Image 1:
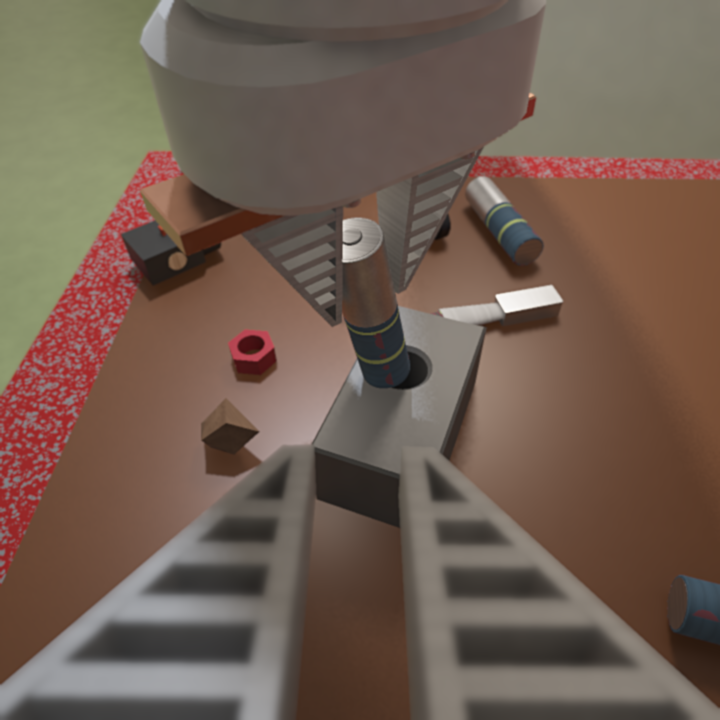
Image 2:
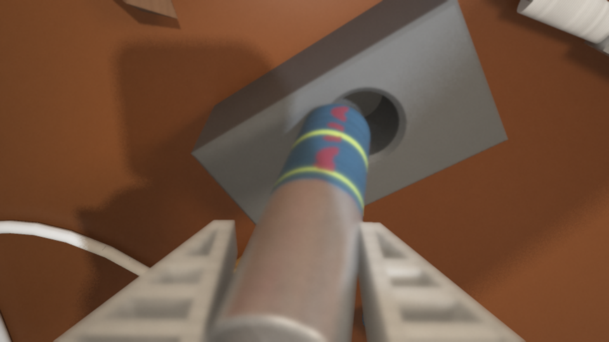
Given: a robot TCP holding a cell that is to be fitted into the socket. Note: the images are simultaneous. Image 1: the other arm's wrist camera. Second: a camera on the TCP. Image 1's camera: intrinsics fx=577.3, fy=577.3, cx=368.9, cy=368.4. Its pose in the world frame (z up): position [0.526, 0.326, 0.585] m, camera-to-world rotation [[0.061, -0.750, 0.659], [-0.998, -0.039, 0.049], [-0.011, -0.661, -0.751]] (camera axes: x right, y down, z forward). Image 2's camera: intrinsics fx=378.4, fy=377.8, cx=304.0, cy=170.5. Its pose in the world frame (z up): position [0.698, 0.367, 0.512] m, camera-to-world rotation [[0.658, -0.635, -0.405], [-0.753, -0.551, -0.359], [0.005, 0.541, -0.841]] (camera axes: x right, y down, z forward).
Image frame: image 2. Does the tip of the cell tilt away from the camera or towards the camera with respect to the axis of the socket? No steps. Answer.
Away
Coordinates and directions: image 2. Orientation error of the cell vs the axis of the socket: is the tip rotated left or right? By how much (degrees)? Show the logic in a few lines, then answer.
Tip at (335, 135)
50 mm back along its center line: (297, 276)
If it were straight, that would be at (359, 284)
The difference has a component of 57.5 px left
At about 6.37 px/mm, that's 57.5 / 6.37 = 9.0 mm
Its back end leans asin(9.0 / 50) = 10° that way, so its tip points right
Final answer: 10 degrees right
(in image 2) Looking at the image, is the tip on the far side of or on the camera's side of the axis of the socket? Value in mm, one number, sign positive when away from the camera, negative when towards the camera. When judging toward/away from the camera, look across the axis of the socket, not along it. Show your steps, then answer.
Image 2: tip at (335, 135), socket at (363, 128)
Image 1: tip at (385, 368), socket at (402, 366)
Let g be the gap along the axis, d the offset away from image 2's camera, and s the offset to the right in image 2
s ≈ -7.7 mm
In image 2 it looks -0.4 mm out along the axis: 0.47 g + 0.88 d + 0.07 s = -0.4
In image 1 it looks -1.0 mm out along the axis: 0.66 g - 0.41 d + 0.63 s = -1.0
Solving: g = 4.5 mm, d = -2.2 mm
Final answer: -2.2
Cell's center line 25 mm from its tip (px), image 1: (374, 326)
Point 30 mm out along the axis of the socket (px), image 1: (404, 309)
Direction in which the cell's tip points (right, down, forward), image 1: [0.17, 0.57, 0.80]
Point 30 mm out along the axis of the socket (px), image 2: (382, 191)
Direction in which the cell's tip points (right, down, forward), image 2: [0.19, -0.52, 0.84]
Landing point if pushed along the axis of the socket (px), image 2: (334, 128)
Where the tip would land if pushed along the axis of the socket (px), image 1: (385, 376)
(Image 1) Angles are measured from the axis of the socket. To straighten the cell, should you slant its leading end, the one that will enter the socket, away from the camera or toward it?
toward
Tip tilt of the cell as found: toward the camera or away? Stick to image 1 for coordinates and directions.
As found, the tip is tilted 6° away from the camera.
